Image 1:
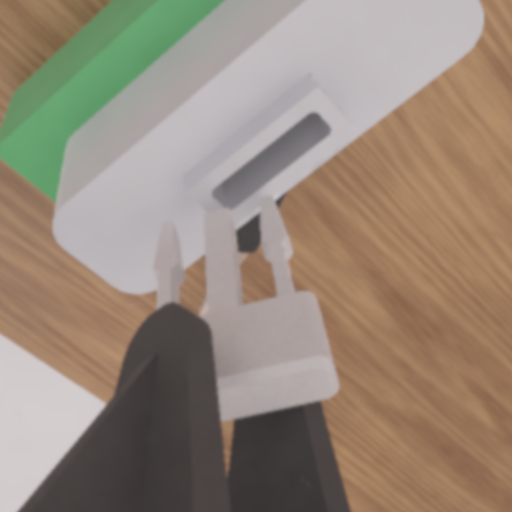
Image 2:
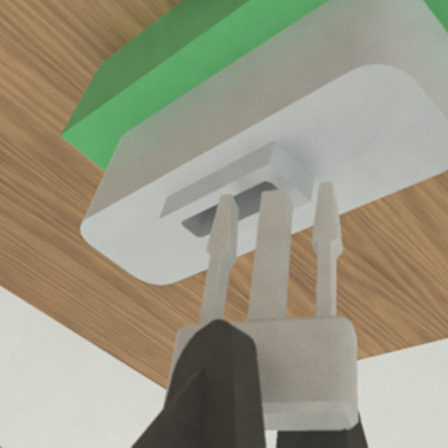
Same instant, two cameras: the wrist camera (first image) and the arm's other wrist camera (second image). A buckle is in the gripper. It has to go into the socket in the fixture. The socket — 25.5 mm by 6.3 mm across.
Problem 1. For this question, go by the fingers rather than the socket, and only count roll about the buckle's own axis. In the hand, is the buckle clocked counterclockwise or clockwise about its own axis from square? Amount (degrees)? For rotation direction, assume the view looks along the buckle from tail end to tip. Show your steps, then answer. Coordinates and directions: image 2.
Across its tip, its midline runs from (223, 203) to (334, 190)
Square in the fingers, that would run from (240, 220) to (319, 170)
So it's rolled about 32° clockwise
=> 32° clockwise
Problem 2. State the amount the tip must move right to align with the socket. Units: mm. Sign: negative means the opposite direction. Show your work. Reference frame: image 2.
Tip at (277, 196), socket at (231, 211)
Gap along the axis ≈ 3.3 mm
Pushed straight in, it lands at (280, 183)
Its miss has a component of 41.9 px right
Scale that way ≈ 5.04 px/mm
Offset = 41.9 / 5.04 = 8.3 mm
=> -8.3
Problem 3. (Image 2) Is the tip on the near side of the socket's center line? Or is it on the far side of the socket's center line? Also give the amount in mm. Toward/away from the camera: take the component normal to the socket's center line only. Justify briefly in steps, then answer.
Image 2: tip at (277, 196), socket at (231, 211)
Image 1: tip at (219, 219), socket at (270, 162)
Let g be the gap along the axis, d the offset away from image 2's camera, and s the offset to the right in image 2
s ≈ 8.3 mm
In image 2 it looks -4.7 mm out along the axis: 0.78 g + 0.63 d - 0.03 s = -4.7
In image 1 it looks 6.9 mm out along the axis: 0.54 g - 0.74 d - 0.39 s = 6.9
Solving: g = 3.4 mm, d = -11.2 mm
=> 11.2 mm to the near side
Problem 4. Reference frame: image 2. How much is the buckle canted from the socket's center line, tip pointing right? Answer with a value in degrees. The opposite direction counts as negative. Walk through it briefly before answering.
Tip at (277, 196)
30 mm back along its center line: (264, 342)
If it were straight, that would be at (250, 339)
The difference has a component of 14.0 px right
At about 6.44 px/mm, that's 14.0 / 6.44 = 2.2 mm
Its tail end leans asin(2.2 / 30) = 4° that way, so its tip points left
=> -4
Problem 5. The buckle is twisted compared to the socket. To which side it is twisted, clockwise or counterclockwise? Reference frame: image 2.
Clockwise
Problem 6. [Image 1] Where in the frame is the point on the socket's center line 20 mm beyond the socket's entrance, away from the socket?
(293, 225)
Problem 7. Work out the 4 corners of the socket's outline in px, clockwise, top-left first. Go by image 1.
(208, 193), (314, 108), (334, 131), (229, 212)
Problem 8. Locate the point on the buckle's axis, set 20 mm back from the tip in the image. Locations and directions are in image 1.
(224, 290)
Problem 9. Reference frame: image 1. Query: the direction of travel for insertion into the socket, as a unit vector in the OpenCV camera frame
[-0.09, -0.46, 0.88]
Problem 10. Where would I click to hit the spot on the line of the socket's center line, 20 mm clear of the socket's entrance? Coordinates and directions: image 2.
(210, 293)
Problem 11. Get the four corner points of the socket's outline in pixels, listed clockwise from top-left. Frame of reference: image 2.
(178, 222), (267, 179), (288, 198), (199, 239)
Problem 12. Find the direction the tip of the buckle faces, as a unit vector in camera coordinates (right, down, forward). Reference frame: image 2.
[0.11, -0.71, 0.70]
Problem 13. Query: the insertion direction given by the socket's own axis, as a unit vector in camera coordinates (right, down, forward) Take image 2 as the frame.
[0.18, -0.69, 0.70]
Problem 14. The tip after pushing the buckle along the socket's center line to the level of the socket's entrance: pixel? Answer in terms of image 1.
(217, 209)
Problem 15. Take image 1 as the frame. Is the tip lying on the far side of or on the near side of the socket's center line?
Far side
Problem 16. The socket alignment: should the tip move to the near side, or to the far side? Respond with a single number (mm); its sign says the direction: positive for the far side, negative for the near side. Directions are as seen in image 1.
-7.2
